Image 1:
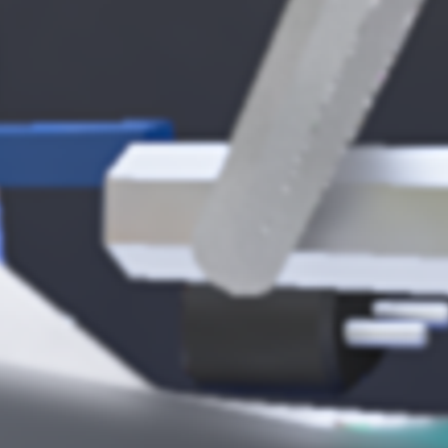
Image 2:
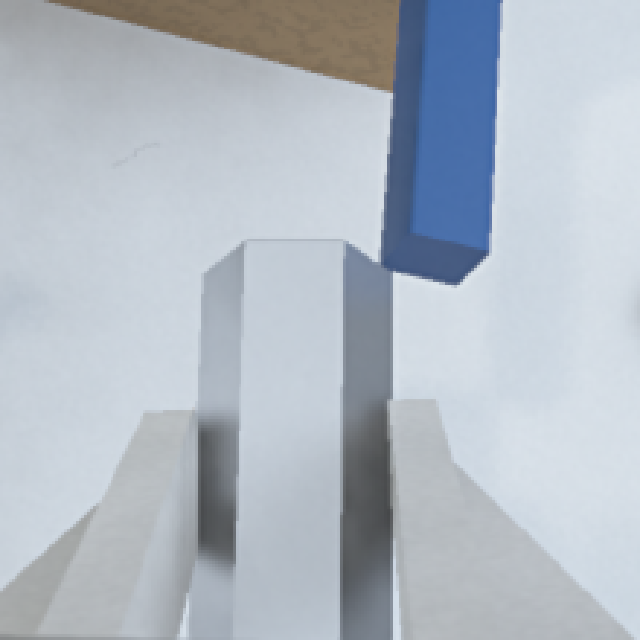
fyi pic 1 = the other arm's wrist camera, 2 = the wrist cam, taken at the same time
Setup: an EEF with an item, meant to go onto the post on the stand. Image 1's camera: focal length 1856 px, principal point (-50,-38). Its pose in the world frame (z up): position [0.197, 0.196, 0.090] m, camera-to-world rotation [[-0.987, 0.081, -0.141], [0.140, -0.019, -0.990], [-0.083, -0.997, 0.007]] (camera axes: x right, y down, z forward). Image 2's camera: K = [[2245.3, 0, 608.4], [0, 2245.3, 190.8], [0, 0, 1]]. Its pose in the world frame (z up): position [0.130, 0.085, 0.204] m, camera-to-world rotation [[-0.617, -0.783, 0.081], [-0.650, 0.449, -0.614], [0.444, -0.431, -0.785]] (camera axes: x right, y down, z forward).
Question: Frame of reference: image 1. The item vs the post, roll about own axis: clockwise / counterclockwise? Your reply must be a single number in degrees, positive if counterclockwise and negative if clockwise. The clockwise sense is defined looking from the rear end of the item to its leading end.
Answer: +21.5

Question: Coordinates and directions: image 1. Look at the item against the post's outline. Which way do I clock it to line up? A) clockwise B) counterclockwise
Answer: A

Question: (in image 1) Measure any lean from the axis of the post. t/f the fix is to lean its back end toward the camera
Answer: true

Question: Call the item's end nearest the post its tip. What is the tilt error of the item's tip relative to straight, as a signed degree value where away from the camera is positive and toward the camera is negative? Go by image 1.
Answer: -5.0°

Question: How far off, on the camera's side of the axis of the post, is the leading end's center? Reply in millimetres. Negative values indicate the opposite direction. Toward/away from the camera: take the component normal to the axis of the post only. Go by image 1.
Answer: +7.8

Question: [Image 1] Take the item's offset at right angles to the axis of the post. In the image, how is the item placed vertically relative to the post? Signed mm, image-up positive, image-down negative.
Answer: -6.0 mm

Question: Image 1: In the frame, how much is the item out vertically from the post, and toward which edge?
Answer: 6.0 mm, toward the bottom edge
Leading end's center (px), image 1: (129,210)
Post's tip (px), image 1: (160,154)
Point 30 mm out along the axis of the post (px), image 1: (418,151)
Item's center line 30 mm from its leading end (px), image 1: (405,219)
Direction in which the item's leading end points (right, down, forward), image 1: [-0.85, 0.04, 0.53]
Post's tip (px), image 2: (434,260)
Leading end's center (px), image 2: (298,270)
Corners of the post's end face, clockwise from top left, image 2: (409,231), (491,251), (457,287), (376,268)
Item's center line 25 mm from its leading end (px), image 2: (291,609)
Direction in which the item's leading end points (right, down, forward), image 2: [-0.04, -0.90, 0.43]
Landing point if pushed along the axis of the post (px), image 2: (299,261)
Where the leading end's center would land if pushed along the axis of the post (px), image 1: (123,209)
